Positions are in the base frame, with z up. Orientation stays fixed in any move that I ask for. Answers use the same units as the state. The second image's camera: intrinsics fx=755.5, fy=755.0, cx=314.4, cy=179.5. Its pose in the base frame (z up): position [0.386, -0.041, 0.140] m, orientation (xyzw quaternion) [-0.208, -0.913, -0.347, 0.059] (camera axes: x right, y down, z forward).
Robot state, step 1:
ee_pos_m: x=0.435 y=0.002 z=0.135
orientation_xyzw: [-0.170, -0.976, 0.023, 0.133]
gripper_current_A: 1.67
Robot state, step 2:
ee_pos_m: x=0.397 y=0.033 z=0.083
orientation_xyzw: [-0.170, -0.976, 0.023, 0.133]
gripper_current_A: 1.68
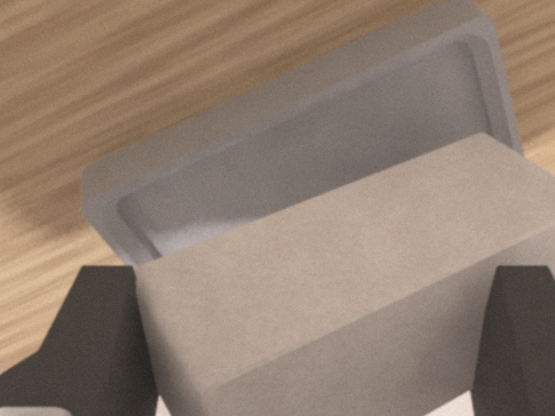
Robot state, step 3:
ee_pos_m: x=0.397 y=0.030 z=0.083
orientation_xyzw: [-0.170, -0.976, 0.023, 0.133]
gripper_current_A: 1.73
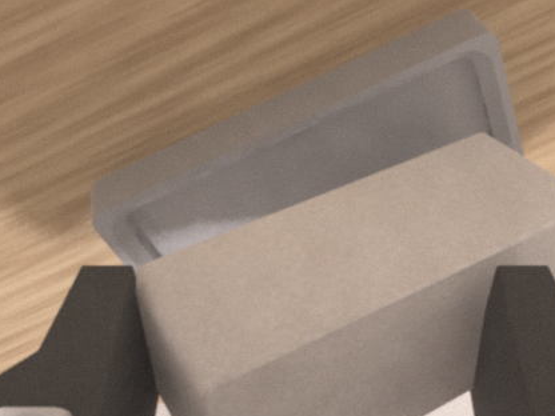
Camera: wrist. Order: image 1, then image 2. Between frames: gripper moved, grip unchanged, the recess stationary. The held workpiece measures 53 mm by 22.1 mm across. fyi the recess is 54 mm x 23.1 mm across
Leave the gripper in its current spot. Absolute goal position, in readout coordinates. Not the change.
x=0.397 y=0.030 z=0.083

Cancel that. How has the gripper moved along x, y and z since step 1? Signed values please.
x=-0.038 y=0.028 z=-0.052
